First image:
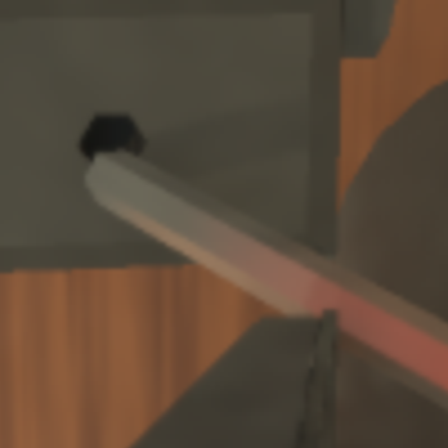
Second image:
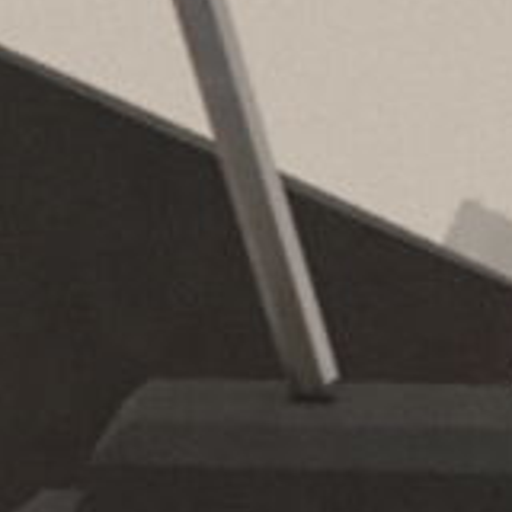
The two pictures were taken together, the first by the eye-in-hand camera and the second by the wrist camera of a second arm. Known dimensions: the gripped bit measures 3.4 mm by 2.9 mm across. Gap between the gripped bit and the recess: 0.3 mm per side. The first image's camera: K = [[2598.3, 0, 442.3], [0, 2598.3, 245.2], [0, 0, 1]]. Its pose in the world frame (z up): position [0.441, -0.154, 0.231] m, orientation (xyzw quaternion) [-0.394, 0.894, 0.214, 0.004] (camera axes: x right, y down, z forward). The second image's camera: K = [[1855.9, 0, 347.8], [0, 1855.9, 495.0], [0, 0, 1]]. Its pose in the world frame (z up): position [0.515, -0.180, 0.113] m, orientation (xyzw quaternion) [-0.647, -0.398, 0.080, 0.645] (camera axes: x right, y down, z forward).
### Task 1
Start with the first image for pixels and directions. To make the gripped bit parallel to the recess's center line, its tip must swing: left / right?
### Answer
Right

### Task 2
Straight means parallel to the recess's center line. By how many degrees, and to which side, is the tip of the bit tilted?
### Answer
16.7° to the left

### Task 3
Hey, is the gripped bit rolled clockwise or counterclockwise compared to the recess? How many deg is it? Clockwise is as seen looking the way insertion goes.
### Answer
0.0°

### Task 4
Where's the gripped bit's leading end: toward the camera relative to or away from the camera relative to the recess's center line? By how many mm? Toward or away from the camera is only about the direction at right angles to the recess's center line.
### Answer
Away, 1.5 mm

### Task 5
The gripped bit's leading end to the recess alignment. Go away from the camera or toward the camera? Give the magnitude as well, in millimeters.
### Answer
Toward, 1.5 mm
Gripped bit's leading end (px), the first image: [110, 176]
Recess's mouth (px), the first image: [112, 144]
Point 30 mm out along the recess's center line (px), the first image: [184, 320]
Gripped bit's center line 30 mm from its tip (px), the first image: [365, 319]
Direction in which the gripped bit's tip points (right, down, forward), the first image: [-0.50, -0.25, 0.83]
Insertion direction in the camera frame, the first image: [-0.23, -0.31, 0.92]
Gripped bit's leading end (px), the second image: [314, 385]
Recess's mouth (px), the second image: [310, 399]
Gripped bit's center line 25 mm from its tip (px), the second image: [204, 16]
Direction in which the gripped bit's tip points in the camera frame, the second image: [0.28, 0.92, 0.28]
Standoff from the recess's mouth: 0.6 mm
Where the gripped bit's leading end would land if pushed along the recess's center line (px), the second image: [314, 394]
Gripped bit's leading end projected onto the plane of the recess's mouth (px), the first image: [109, 173]

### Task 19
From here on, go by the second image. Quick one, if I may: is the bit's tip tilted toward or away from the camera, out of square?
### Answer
Away

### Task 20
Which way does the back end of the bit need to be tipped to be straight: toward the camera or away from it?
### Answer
The back end needs to be tipped away from the camera.
